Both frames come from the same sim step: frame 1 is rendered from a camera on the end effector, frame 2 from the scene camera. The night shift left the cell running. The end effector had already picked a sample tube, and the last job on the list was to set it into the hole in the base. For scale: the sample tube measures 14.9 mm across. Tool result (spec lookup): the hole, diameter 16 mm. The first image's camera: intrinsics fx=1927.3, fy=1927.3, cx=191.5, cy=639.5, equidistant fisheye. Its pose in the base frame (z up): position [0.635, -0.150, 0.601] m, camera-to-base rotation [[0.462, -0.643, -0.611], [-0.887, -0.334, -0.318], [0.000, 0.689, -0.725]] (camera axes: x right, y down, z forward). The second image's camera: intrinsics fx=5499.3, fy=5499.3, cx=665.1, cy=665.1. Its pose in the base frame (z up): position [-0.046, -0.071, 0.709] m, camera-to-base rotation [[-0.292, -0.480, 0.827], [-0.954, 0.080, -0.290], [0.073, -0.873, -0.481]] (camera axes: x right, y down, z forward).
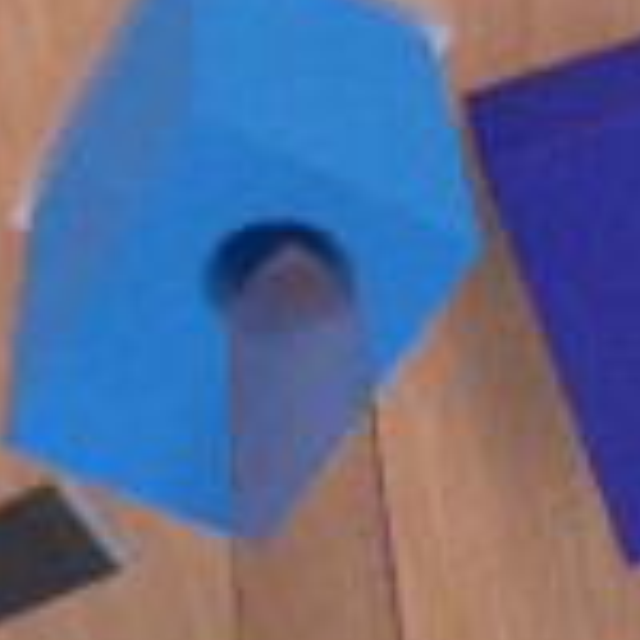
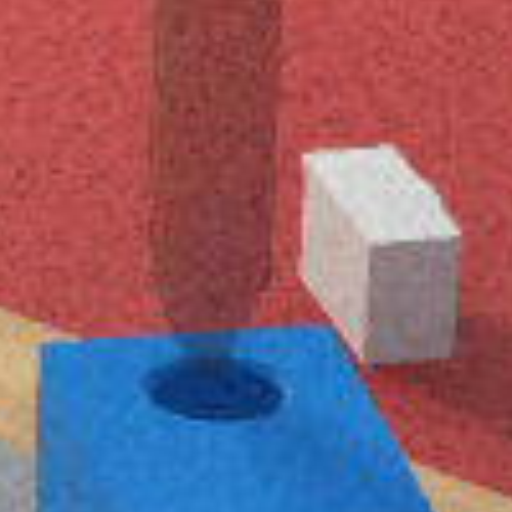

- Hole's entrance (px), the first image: x=277, y=284
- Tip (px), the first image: x=290, y=258
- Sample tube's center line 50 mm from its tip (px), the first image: x=312, y=547
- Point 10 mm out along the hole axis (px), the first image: x=281, y=334
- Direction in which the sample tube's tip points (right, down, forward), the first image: [0.00, -0.69, 0.72]
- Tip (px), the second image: x=205, y=371
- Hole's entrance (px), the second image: x=216, y=388
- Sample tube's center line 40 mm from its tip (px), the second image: x=216, y=65
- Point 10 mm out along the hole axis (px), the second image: x=219, y=313
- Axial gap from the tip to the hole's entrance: 0.3 mm
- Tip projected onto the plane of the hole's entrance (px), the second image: x=205, y=374
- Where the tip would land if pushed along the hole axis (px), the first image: x=290, y=256
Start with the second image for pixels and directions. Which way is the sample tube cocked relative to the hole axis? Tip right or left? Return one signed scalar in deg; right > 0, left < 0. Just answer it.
0.0
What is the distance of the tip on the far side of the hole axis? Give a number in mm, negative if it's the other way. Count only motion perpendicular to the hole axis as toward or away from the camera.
+3.8
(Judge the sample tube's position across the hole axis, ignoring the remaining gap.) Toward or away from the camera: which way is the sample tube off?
Away from the camera
